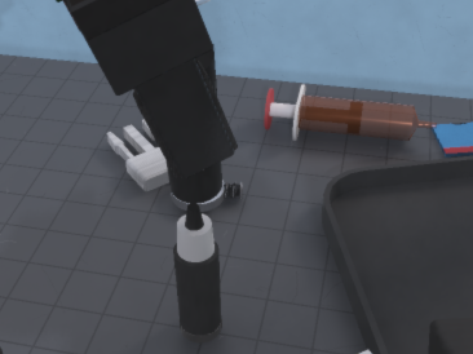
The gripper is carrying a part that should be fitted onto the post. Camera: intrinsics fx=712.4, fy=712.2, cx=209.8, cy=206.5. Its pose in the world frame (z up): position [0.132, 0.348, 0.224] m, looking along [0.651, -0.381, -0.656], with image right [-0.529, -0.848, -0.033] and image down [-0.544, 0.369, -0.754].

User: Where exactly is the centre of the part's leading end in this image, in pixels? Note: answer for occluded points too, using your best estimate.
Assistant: (196, 184)

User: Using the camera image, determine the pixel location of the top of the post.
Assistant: (193, 206)

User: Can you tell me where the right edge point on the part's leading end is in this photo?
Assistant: (222, 182)

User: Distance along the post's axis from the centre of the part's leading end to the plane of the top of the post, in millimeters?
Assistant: 8.5 mm

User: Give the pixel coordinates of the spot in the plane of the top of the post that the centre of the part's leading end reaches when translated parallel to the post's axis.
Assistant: (197, 205)

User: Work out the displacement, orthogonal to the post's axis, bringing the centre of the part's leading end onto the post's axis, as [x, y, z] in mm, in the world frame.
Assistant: [0.1, 1.6, 0.0]

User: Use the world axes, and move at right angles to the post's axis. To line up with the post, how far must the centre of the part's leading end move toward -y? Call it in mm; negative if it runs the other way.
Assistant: -1.6

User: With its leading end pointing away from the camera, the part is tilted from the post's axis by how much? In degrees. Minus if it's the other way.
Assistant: 8

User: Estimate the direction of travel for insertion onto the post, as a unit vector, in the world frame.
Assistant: [0.00, 0.00, -1.00]
